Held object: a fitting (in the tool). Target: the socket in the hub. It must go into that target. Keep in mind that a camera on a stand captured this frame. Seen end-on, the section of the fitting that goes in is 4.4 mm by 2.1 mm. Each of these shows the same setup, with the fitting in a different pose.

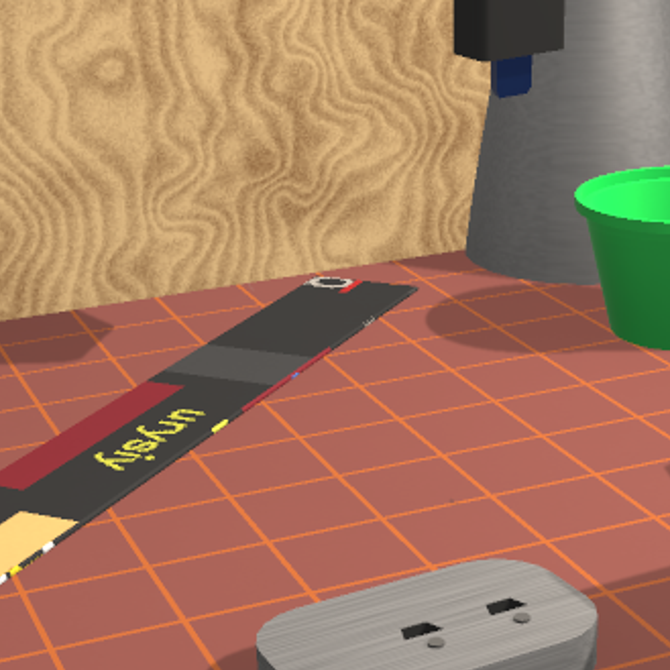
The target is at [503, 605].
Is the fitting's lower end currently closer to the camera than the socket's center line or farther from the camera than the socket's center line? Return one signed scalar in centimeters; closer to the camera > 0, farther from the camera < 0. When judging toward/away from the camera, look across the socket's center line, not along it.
0.3
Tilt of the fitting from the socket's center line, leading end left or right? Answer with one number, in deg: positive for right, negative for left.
-1

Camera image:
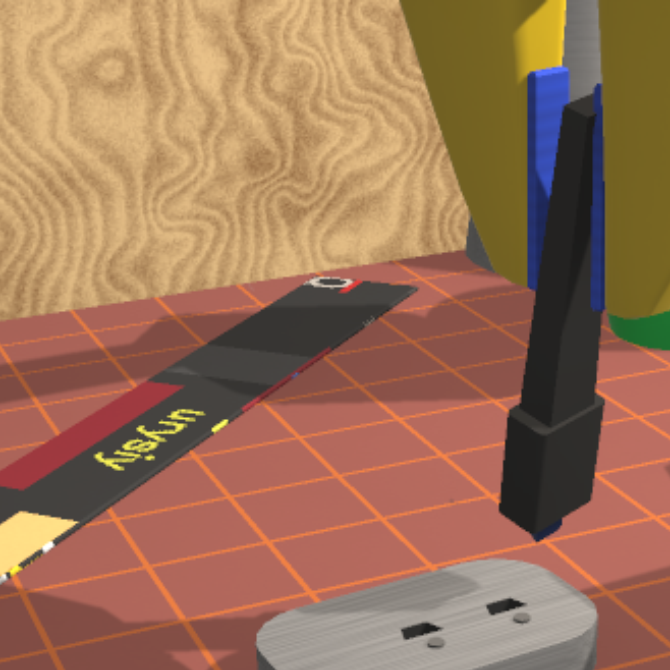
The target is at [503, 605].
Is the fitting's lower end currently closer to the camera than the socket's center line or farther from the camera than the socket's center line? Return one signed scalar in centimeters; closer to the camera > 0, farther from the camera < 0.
-0.3
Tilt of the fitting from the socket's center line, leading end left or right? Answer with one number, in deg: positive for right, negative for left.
-5

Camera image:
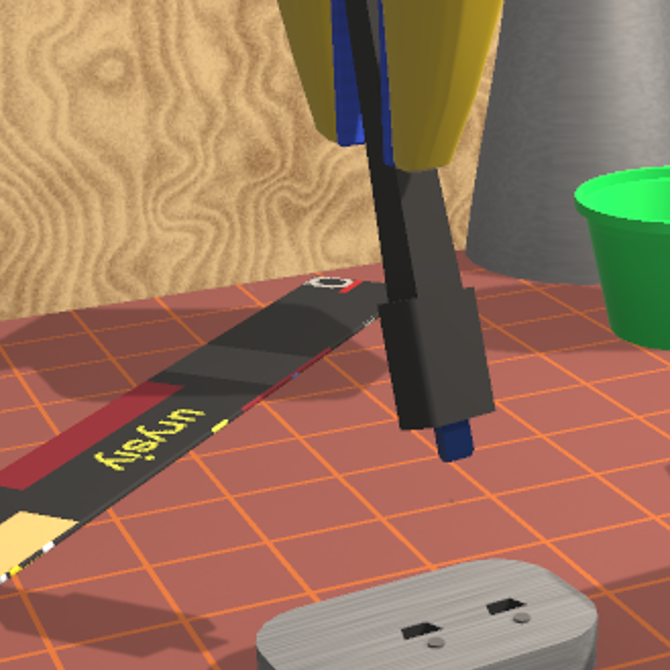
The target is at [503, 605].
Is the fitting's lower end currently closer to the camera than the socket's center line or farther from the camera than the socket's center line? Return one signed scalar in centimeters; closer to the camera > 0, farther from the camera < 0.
0.4
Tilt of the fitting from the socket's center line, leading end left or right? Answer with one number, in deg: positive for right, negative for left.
9

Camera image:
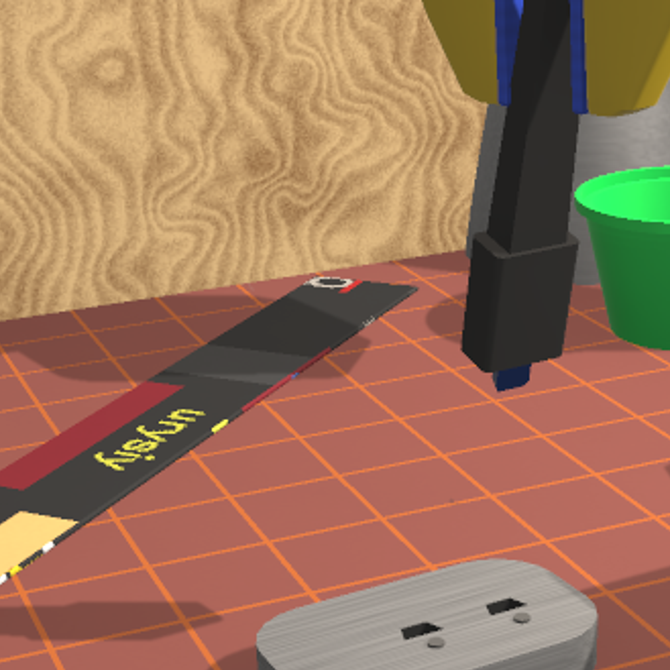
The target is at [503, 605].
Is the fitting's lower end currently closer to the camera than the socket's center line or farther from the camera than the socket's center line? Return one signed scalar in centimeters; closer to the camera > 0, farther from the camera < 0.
-0.1
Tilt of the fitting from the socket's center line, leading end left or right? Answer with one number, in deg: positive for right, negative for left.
-7

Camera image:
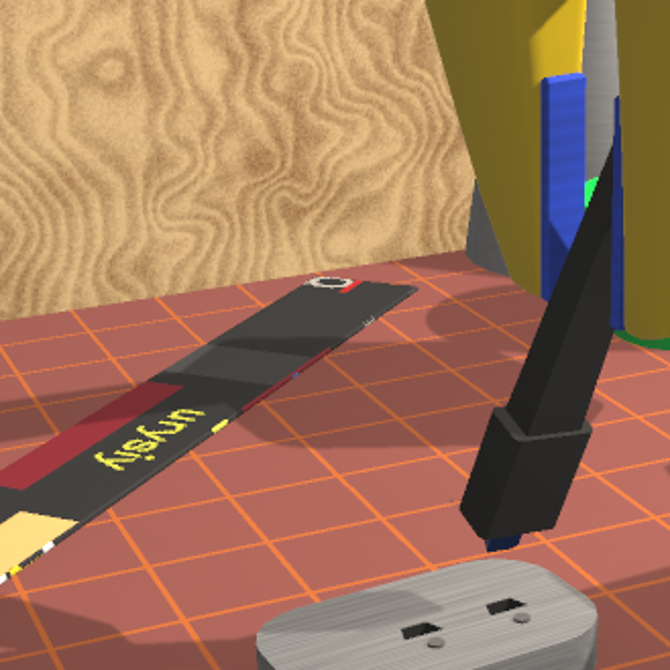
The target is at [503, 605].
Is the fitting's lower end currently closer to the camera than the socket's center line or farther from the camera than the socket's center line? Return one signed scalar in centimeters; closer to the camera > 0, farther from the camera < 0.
0.3
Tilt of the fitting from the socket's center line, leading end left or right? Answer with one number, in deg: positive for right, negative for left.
-16

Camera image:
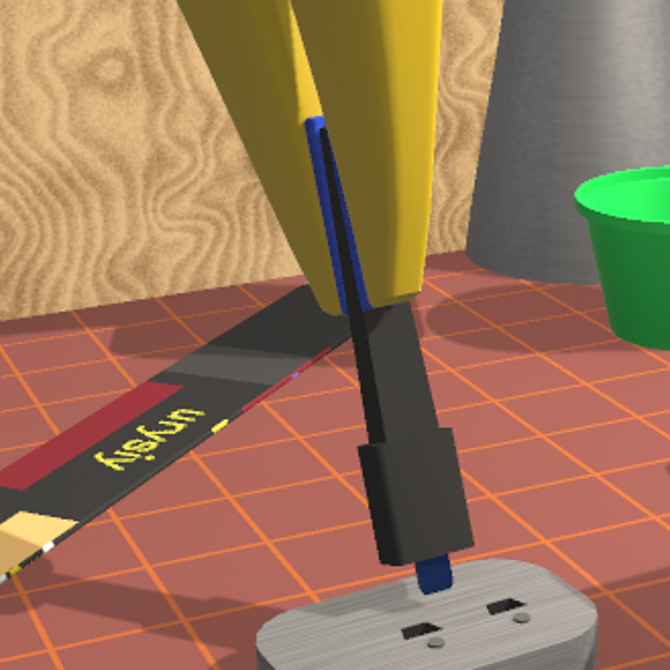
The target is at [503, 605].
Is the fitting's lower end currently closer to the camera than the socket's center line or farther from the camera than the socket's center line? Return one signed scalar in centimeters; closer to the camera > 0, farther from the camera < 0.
0.1
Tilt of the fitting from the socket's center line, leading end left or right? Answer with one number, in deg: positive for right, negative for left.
10

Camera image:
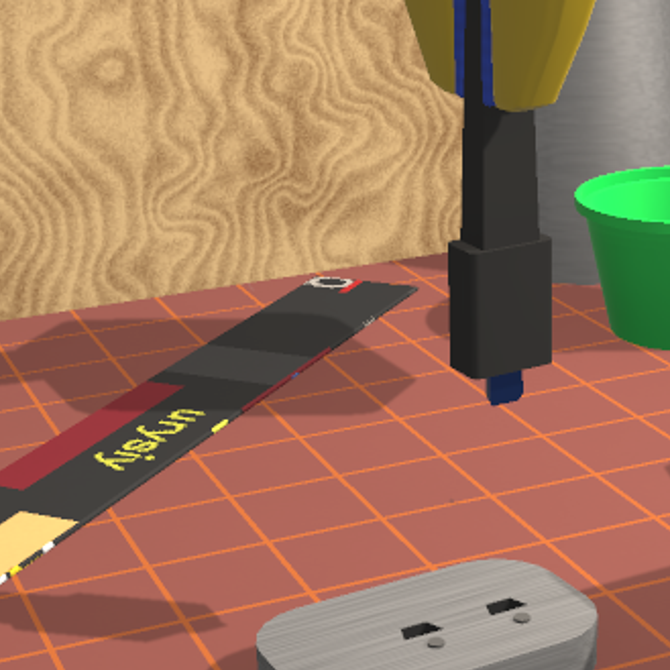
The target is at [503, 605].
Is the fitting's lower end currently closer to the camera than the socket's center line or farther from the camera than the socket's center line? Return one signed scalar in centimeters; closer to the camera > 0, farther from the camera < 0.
0.0
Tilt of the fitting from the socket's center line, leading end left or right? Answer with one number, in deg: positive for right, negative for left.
0

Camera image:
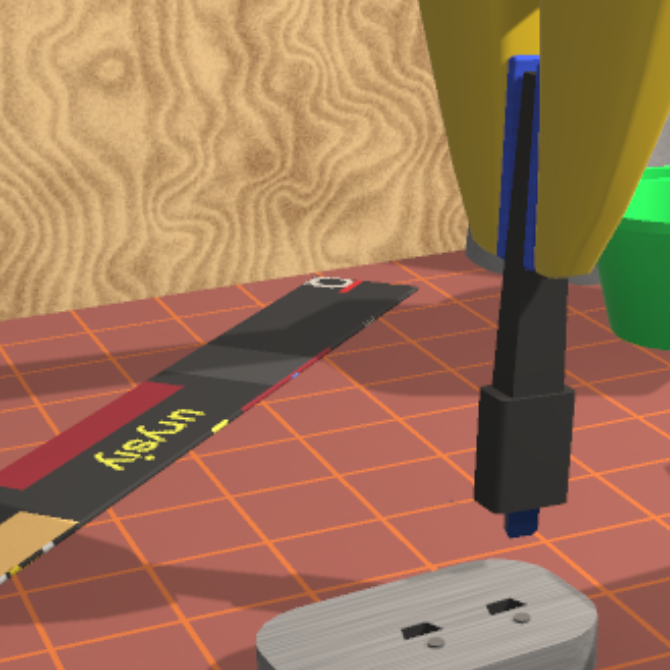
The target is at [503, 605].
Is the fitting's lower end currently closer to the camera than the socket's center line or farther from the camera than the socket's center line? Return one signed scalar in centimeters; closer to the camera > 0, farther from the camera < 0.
-0.9
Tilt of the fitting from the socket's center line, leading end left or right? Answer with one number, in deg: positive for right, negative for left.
-4
